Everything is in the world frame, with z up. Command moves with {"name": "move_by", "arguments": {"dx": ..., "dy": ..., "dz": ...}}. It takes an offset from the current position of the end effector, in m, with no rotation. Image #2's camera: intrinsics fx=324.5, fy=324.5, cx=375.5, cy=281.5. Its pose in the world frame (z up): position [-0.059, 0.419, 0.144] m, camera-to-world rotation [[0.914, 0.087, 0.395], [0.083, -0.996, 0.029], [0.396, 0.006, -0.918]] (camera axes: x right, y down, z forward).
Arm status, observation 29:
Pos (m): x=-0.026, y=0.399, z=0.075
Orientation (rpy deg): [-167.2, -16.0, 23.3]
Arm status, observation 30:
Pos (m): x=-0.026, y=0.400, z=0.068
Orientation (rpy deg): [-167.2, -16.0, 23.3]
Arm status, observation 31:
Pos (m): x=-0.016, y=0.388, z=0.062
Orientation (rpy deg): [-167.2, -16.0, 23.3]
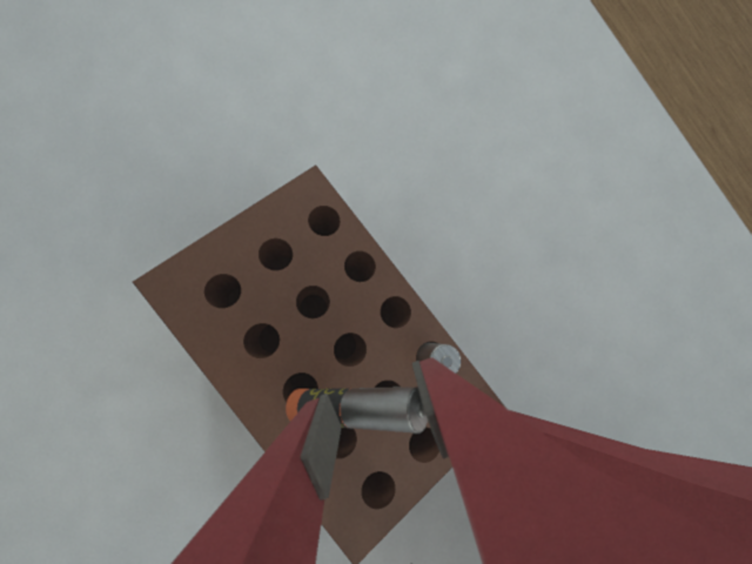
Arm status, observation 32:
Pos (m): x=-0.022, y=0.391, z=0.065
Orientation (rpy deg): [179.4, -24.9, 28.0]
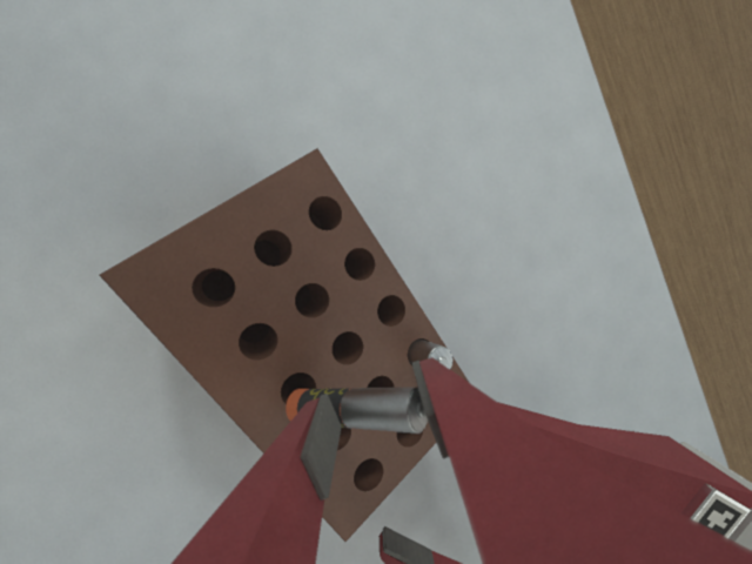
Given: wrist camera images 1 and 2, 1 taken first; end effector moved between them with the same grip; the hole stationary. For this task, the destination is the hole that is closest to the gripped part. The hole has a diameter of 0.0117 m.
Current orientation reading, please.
[179.4, -24.9, 28.0]
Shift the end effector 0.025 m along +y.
{"name": "move_by", "arguments": {"dx": 0.000, "dy": 0.025, "dz": 0.000}}
